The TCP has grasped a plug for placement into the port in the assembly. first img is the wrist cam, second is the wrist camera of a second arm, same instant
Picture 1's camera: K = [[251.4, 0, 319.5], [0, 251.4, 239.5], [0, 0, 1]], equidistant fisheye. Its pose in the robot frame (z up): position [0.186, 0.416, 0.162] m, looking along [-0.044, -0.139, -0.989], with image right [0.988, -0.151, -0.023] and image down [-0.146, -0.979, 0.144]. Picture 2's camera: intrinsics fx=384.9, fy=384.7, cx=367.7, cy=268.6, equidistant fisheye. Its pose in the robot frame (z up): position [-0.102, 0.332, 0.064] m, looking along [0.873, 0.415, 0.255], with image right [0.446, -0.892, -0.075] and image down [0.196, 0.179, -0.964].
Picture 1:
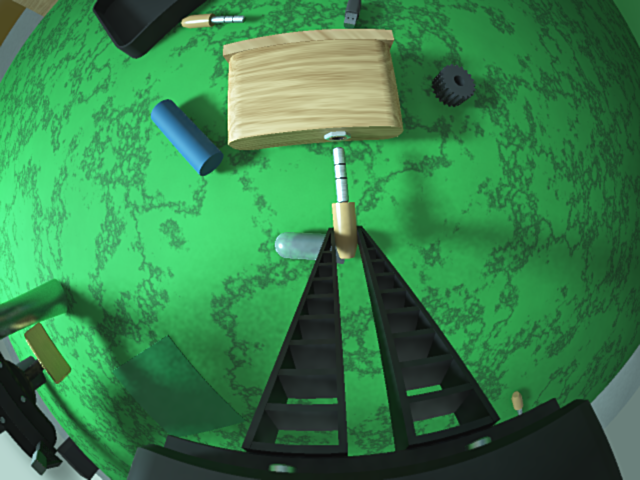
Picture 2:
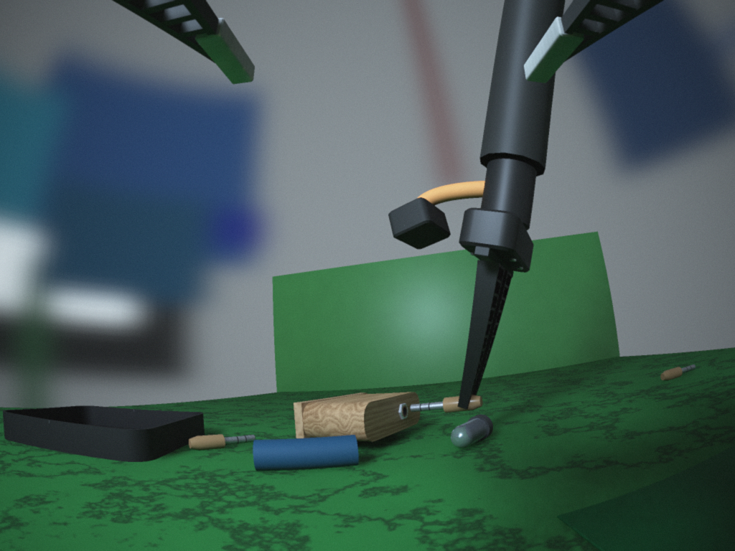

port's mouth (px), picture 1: (338, 138)
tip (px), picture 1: (338, 148)
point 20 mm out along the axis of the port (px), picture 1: (341, 173)
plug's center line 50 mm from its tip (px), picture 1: (346, 240)
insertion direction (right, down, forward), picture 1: [-0.08, -0.99, -0.14]
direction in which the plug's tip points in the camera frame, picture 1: [-0.08, -0.99, -0.11]
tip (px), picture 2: (411, 408)
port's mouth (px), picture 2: (404, 411)
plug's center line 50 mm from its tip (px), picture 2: (469, 402)
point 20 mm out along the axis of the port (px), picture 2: (427, 410)
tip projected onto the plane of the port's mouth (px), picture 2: (404, 408)
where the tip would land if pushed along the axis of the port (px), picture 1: (337, 137)

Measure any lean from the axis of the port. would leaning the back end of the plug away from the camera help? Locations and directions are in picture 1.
yes

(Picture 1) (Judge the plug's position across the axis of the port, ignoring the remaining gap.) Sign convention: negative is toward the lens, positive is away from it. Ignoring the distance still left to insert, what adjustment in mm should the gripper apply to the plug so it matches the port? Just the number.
3
